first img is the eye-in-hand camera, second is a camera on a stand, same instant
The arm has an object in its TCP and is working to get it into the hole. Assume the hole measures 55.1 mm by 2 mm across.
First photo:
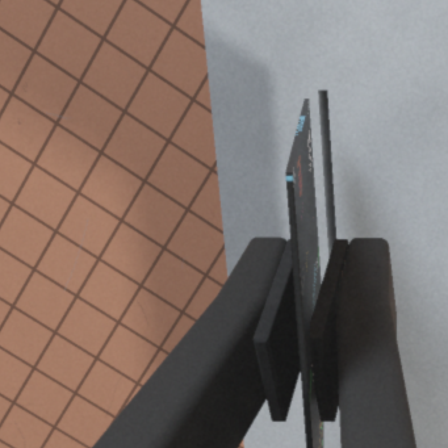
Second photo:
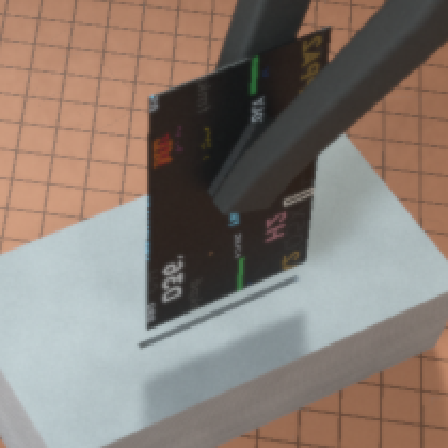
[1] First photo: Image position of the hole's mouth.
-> [330, 218]

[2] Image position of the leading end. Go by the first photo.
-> [315, 229]

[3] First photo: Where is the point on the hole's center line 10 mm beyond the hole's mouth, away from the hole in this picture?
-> [321, 229]

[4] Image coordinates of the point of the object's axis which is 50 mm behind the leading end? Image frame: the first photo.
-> [310, 297]

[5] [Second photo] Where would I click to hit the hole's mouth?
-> [219, 311]

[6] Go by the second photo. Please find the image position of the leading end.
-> [227, 295]

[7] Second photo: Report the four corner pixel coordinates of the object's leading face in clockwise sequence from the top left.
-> [149, 327], [300, 262], [302, 264], [151, 329]

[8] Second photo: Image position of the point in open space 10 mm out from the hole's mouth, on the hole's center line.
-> [224, 292]

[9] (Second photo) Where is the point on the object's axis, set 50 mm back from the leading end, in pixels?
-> [234, 167]

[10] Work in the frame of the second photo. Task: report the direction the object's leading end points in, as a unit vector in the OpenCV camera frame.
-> [0.08, 0.69, 0.72]

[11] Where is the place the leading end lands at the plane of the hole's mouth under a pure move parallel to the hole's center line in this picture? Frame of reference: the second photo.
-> [221, 314]

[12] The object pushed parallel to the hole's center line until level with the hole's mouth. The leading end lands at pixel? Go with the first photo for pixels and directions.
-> [325, 218]

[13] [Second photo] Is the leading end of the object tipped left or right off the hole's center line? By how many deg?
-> Right, 8°

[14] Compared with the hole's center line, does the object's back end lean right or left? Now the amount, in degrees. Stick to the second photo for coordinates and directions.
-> Left, 8°

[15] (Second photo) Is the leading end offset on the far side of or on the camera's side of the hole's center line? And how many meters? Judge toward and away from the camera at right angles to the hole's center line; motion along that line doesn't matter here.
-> Camera's side, 0.0008 m

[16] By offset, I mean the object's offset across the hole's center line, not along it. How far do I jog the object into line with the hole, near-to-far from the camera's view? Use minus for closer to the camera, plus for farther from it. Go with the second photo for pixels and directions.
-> +0.8 mm

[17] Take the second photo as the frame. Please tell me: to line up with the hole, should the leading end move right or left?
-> Left

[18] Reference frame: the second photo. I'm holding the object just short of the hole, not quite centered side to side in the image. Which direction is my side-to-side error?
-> Rightward.

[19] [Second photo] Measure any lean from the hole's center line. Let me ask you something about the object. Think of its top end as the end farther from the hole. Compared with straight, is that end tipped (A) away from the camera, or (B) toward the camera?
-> A

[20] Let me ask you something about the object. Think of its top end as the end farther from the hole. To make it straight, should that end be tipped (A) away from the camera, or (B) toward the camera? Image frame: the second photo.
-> B
